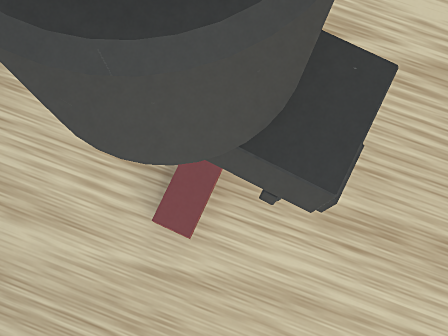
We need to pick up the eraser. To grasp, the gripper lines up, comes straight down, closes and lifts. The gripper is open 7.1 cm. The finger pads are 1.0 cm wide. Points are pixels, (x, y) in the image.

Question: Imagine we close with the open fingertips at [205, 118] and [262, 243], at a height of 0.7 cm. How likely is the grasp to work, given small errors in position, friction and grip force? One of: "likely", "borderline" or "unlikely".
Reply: borderline
